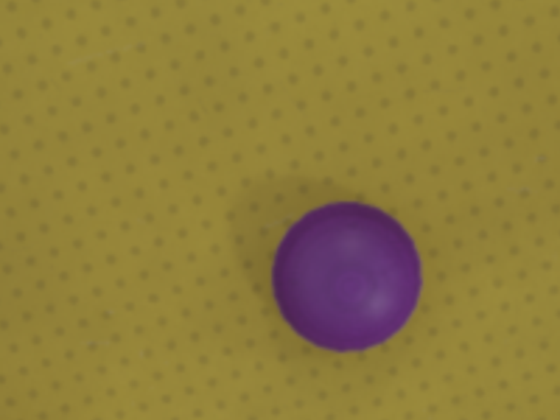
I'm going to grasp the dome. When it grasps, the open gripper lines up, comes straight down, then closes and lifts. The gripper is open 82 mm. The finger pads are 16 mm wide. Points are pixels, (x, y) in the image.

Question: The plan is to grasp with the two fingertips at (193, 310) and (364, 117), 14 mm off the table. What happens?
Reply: The fingers miss it, and close on air.
